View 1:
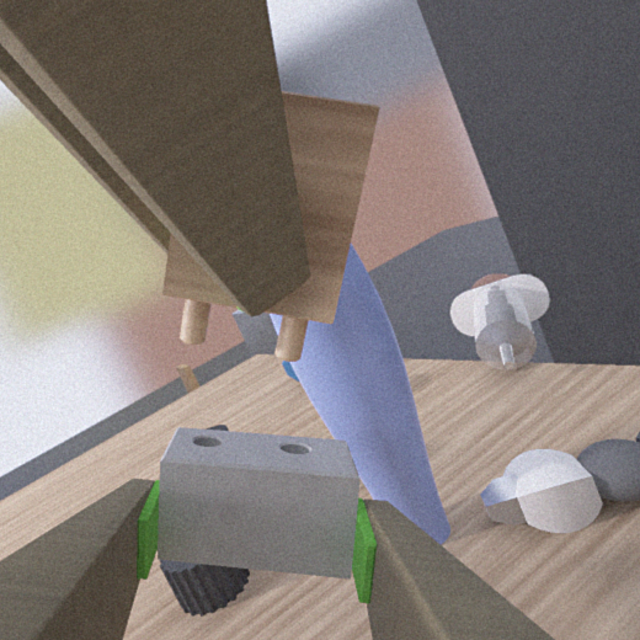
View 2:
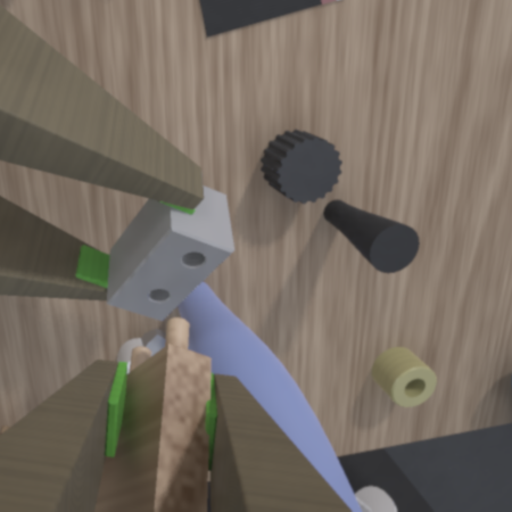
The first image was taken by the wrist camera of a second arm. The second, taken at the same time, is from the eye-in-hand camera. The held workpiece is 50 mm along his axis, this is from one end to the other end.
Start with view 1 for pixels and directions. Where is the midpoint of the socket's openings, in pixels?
(250, 444)
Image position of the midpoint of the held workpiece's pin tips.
(239, 350)
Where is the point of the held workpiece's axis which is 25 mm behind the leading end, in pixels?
(260, 231)
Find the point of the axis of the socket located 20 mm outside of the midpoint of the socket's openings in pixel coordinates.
(255, 360)
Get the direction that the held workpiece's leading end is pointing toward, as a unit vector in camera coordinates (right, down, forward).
[-0.15, 0.96, 0.24]
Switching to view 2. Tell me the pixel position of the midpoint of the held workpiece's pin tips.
(159, 336)
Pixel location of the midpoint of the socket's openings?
(175, 279)
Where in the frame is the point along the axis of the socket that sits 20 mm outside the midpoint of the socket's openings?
(178, 337)
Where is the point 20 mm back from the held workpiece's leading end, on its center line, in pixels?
(151, 414)
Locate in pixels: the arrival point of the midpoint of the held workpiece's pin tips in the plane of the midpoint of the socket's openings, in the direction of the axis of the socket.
(157, 264)
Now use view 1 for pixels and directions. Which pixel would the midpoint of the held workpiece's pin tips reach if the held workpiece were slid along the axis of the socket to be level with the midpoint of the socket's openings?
(234, 456)
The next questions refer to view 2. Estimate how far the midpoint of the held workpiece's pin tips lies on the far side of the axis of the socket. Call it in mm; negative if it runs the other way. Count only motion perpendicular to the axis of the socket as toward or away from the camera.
-7.0
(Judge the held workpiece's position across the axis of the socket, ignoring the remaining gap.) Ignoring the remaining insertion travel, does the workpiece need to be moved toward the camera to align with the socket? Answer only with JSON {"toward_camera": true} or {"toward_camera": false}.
{"toward_camera": false}
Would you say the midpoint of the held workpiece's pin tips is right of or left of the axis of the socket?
Left
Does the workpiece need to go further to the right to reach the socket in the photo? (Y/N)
Y
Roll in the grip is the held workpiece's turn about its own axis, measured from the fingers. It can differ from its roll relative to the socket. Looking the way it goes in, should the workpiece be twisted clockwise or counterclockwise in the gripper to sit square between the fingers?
It should be twisted counterclockwise in the gripper.
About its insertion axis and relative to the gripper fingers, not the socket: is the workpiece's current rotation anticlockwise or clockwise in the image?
clockwise
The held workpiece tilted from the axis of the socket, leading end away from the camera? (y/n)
No
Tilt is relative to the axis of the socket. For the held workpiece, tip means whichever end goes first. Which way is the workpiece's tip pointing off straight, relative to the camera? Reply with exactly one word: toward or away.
toward
